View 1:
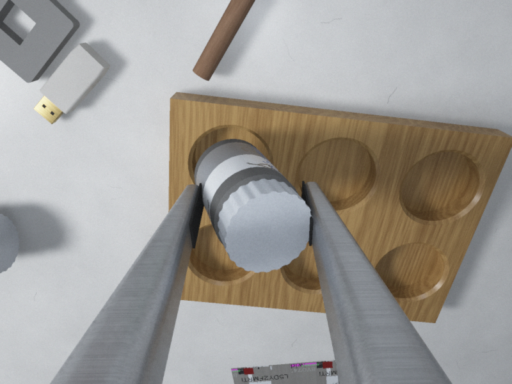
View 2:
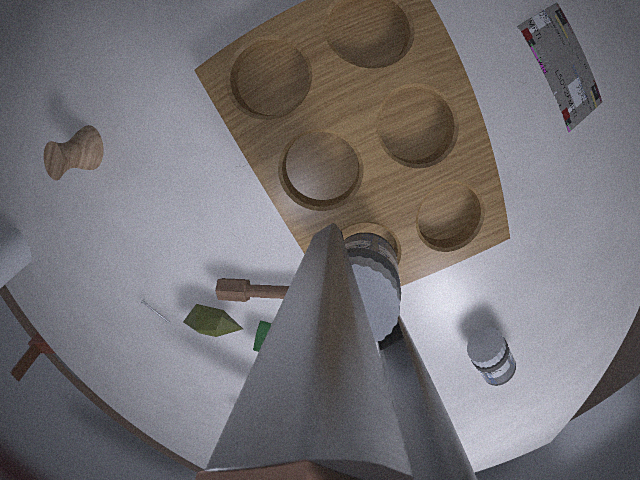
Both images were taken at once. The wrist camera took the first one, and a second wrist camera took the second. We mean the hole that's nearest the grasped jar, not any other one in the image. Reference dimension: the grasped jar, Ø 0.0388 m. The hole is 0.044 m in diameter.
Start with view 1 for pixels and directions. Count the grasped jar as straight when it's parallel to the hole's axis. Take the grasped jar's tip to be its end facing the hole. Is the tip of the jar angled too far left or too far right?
Too far left
